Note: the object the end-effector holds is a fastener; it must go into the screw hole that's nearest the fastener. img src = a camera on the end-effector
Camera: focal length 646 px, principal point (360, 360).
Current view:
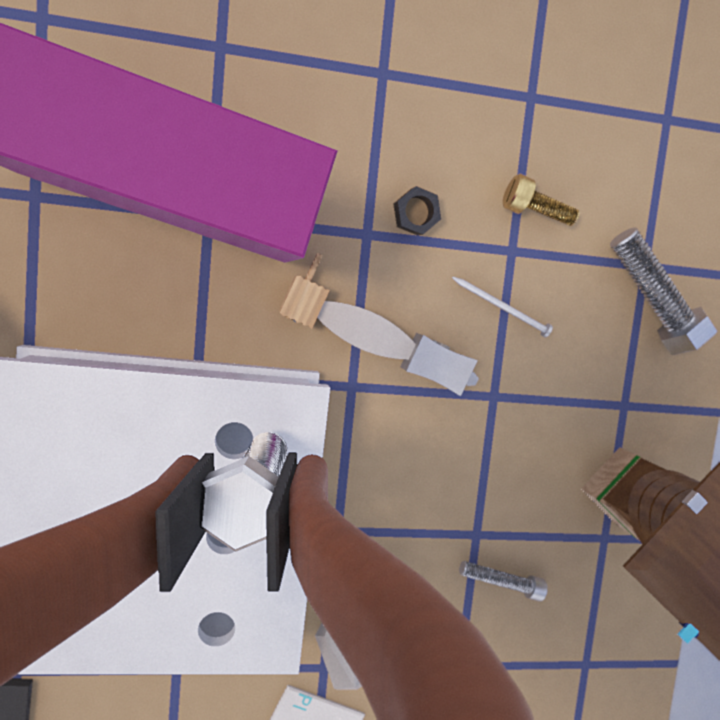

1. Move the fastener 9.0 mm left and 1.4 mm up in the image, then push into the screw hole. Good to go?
No. Swing the fastener's back end 10° right, pivoting on its tip. Then make that move, and guide it straight in.
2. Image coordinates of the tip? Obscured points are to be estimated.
(269, 449)
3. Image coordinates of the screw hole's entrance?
(234, 440)
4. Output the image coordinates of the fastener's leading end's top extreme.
(268, 431)
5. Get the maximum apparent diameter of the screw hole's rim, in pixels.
39 px
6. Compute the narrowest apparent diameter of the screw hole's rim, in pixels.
37 px
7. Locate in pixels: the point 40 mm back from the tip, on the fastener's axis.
(242, 503)
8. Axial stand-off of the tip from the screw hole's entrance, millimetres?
Can't tell exactly when looking along the axis: probably 0 to 13 mm. A side view would help.
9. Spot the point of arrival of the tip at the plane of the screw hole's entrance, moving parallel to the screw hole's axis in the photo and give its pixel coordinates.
(268, 444)
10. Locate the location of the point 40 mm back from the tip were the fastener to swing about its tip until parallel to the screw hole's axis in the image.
(276, 502)
